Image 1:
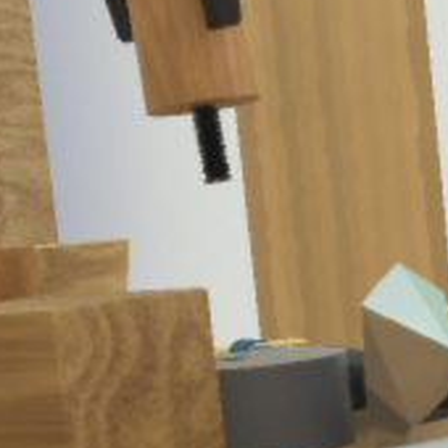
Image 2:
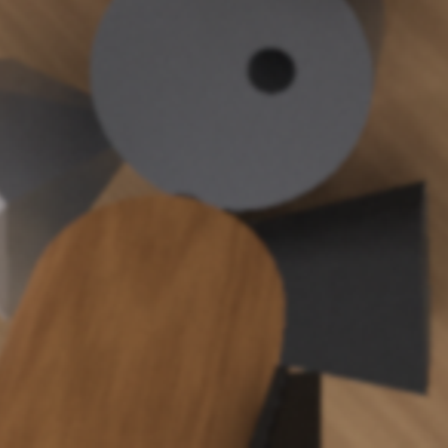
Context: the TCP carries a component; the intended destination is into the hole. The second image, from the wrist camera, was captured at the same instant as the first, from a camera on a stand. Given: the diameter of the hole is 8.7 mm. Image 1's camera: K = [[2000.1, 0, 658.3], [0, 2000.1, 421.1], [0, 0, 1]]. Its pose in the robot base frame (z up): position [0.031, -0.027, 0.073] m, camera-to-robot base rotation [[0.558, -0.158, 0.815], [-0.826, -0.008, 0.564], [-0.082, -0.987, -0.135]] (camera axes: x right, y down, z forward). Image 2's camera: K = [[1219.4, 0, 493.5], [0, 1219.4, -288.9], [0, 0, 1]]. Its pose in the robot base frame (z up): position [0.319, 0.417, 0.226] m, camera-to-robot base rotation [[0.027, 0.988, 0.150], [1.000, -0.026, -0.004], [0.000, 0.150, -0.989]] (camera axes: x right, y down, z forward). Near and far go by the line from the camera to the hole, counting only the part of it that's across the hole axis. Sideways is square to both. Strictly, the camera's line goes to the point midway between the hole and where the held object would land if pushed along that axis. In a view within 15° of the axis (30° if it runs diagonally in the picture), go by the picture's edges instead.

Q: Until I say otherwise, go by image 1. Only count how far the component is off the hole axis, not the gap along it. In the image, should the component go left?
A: Yes
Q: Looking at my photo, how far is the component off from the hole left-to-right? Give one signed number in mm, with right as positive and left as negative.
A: +1.5 mm
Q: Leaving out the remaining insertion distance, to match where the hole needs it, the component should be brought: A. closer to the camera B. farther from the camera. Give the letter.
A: B
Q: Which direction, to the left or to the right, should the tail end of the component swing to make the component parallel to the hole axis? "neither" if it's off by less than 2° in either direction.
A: right
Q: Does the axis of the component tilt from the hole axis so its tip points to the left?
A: no
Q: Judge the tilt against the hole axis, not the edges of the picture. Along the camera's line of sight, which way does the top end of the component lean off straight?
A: Away from the camera
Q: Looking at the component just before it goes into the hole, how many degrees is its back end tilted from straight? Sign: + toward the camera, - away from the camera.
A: -4°
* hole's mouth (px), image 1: [232, 359]
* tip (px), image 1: [218, 182]
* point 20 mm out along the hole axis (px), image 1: [224, 286]
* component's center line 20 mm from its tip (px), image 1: [204, 107]
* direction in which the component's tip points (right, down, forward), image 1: [0.17, 0.98, 0.08]
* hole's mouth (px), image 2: [271, 71]
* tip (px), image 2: [180, 219]
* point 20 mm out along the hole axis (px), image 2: [248, 126]
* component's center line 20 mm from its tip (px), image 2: [156, 311]
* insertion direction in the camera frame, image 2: [0.00, -0.15, 0.99]
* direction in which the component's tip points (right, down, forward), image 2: [-0.11, -0.14, 0.98]
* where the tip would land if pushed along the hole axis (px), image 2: [250, 64]
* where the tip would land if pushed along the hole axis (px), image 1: [238, 359]
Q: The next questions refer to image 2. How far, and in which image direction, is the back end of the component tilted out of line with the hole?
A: 5° to the right
